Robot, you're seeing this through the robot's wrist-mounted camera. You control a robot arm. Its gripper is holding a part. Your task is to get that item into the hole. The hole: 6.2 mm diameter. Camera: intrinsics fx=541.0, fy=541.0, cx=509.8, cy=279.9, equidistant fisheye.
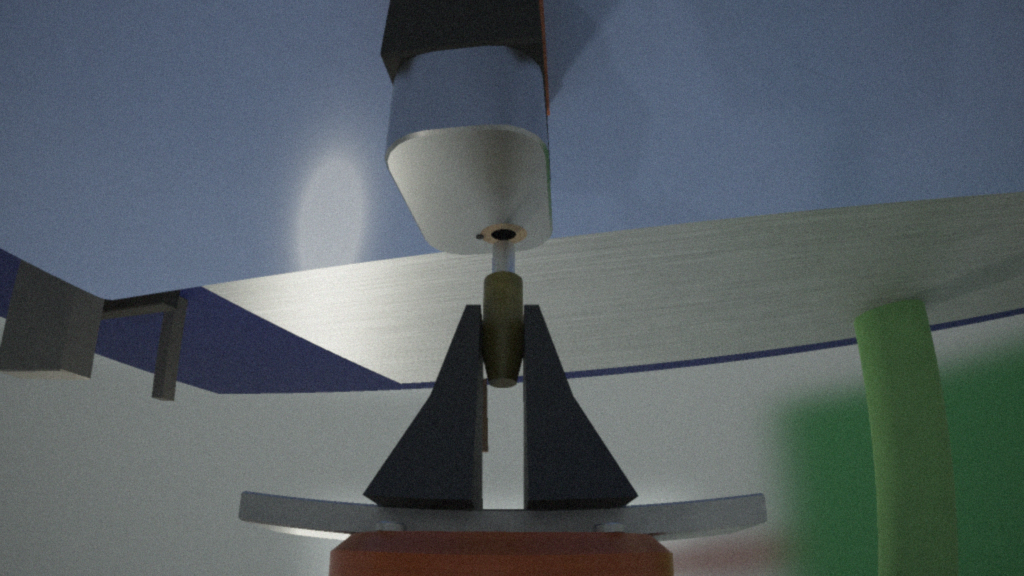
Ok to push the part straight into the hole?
Not yet. Tilt the part's back end 10.1° to the far side, pivoting on its tip. Move the part 2.0 mm to the near side. Then push it straight in.
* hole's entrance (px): (503, 234)
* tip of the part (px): (503, 244)
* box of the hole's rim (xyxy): [491, 228, 516, 240]
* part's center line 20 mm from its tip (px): (503, 315)
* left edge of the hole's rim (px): (491, 234)
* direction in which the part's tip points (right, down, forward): [0.00, -0.85, 0.53]
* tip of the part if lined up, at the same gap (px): (503, 240)
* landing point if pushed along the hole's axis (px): (503, 238)
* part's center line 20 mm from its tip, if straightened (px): (505, 321)
